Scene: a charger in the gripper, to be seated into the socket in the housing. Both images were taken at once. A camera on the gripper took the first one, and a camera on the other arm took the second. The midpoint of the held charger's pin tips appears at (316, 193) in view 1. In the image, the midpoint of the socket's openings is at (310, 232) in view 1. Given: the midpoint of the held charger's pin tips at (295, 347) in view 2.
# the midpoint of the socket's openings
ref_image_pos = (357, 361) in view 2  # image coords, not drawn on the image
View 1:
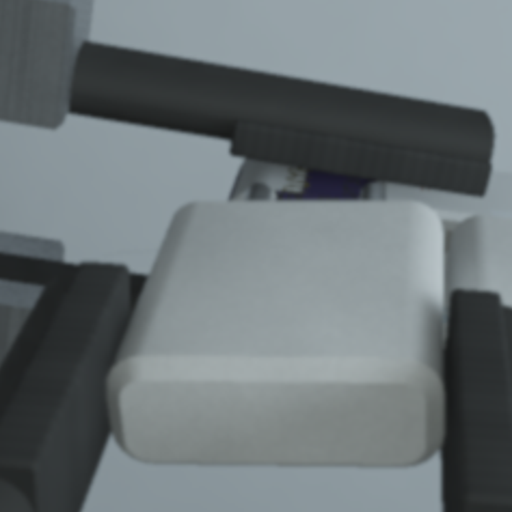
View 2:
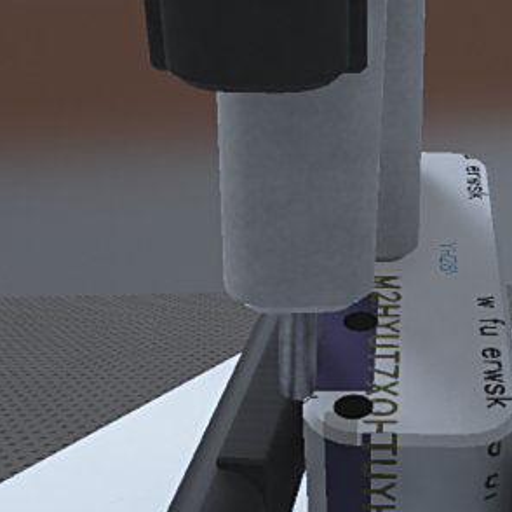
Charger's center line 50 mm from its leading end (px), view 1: (285, 354)
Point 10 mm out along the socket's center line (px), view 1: (305, 257)
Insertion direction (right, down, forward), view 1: [0.06, -0.43, 0.90]
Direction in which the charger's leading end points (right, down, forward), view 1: [0.06, -0.46, 0.89]
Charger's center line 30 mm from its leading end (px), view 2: (295, 138)
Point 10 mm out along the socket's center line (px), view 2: (356, 298)
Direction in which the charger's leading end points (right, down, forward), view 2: [-0.08, 0.86, 0.51]
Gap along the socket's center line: 0.19 cm
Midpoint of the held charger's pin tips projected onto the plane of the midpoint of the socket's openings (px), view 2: (295, 359)
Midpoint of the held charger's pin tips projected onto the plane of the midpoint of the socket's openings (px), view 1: (317, 188)
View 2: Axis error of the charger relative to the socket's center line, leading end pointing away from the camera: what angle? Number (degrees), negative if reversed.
0
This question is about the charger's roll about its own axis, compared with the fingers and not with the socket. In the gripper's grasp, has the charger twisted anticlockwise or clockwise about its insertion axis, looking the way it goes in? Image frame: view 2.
Anticlockwise
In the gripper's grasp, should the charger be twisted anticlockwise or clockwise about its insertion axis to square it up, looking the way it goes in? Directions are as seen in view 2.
Clockwise
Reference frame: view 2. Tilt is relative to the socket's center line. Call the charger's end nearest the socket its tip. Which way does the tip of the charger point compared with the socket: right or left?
Left
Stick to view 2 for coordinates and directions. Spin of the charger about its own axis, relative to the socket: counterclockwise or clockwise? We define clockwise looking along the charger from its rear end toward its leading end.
Counterclockwise
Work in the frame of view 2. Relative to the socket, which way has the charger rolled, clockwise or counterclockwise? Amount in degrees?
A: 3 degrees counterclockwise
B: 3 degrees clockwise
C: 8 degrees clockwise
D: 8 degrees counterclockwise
D
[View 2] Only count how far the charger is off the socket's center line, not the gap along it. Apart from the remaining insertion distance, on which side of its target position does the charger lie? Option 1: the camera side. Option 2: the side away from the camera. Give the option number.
2
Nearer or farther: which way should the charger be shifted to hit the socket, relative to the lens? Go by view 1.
Farther
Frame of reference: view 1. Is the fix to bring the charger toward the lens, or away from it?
Away from the lens, 8.2 mm.
